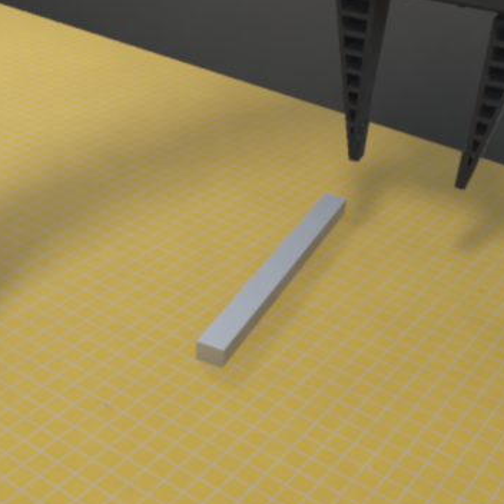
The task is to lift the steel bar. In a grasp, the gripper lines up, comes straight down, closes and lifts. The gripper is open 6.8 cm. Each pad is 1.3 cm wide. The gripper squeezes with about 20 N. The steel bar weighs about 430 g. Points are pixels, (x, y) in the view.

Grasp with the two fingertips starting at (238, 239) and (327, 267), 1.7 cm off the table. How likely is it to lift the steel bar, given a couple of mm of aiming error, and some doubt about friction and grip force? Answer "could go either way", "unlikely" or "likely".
unlikely
